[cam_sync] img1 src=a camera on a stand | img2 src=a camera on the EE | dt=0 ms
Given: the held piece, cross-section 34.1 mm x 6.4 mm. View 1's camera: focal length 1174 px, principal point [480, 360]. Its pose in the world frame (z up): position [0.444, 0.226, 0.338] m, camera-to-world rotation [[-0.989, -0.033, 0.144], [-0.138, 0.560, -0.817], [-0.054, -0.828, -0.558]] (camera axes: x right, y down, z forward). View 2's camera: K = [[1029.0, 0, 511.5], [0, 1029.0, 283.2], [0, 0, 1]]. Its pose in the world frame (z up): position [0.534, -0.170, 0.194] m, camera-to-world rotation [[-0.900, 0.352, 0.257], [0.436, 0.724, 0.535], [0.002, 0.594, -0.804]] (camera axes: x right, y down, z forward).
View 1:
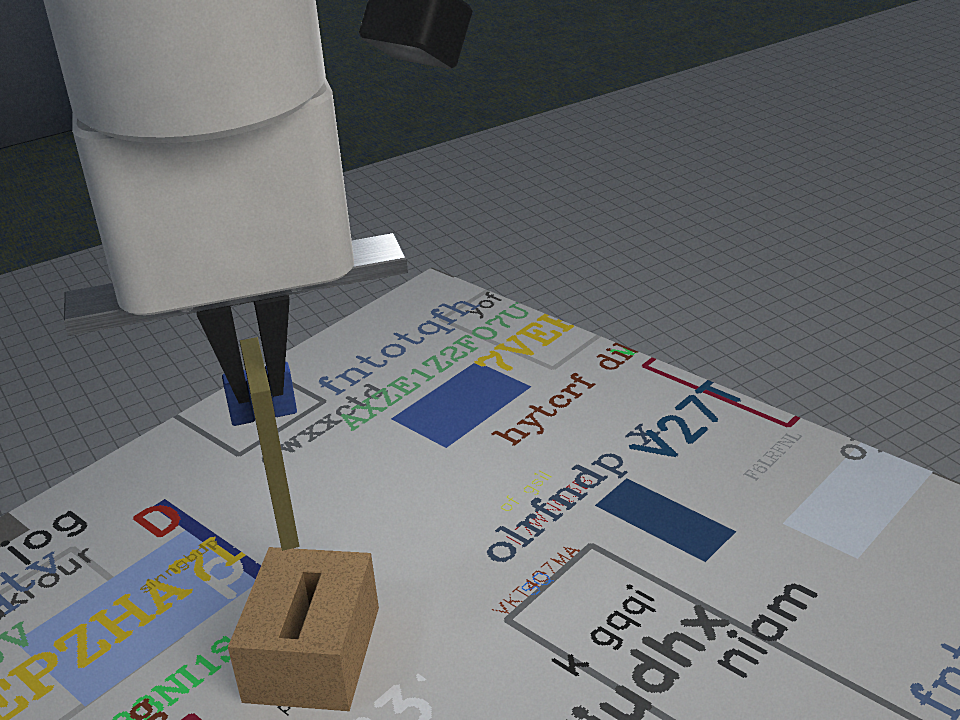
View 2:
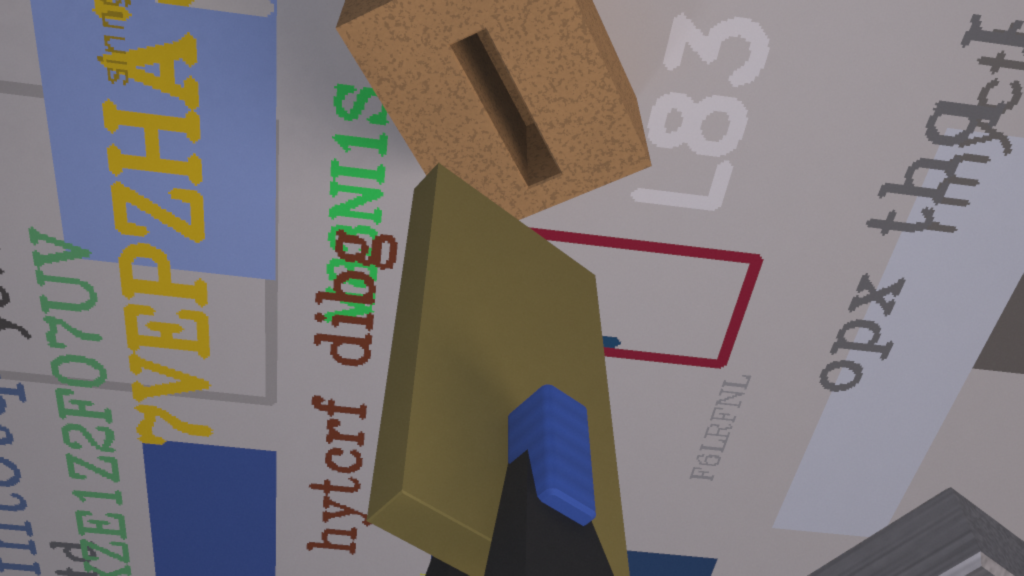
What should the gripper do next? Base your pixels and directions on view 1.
Turn the held piece 24° clockwise, as seen from its back end. Then slide it straight in.
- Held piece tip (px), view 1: [284, 519]
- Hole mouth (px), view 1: [300, 603]
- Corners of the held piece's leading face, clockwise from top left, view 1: [269, 492], [286, 488], [299, 547], [281, 551]
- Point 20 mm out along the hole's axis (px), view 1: [293, 566]
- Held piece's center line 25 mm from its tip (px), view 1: [274, 466]
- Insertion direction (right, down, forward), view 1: [0.05, 0.83, 0.56]
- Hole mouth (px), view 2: [507, 112]
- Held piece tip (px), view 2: [507, 232]
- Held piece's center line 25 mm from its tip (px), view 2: [507, 326]
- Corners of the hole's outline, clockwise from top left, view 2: [449, 46], [484, 29], [560, 174], [527, 187]
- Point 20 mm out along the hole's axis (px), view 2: [507, 162]
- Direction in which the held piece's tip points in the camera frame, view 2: [0.00, -0.59, 0.80]
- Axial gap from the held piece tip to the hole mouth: 44 mm
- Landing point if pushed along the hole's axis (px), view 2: [507, 111]
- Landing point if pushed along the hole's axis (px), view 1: [300, 603]
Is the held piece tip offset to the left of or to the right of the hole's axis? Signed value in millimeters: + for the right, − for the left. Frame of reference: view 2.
0
